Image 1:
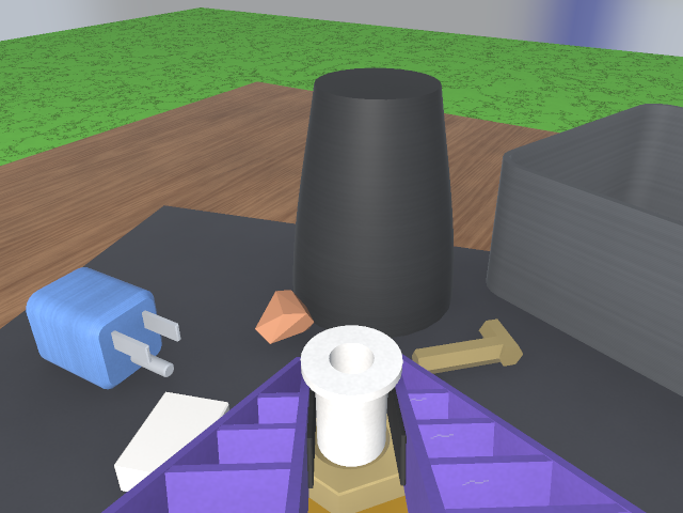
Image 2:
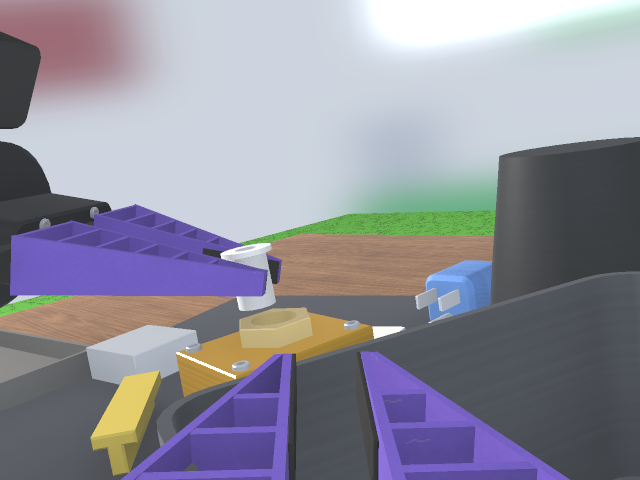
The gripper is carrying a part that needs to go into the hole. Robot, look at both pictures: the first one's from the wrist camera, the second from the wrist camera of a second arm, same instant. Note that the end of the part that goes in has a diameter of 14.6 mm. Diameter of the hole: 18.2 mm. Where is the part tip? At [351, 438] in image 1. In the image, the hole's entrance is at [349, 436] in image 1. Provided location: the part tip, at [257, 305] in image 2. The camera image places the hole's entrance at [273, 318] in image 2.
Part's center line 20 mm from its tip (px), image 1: [351, 368]
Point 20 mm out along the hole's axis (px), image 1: [349, 368]
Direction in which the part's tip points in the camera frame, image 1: [0.00, 0.85, 0.53]
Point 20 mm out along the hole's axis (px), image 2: [265, 268]
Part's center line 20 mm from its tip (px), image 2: [247, 255]
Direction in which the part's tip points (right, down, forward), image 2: [0.19, 0.97, 0.14]
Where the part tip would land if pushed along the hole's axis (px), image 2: [259, 319]
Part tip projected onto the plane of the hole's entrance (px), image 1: [351, 456]

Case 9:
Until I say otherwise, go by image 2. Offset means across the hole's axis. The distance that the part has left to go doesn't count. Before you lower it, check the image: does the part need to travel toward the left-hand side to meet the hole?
No

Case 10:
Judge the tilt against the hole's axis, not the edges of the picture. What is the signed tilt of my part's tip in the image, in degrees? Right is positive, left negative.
2°

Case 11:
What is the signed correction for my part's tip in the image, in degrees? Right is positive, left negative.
-2°

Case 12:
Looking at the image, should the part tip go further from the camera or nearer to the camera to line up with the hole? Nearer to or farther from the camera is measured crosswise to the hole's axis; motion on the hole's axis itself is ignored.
Nearer

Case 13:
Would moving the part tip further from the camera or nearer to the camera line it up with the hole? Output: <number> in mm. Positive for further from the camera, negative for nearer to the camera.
-1.8
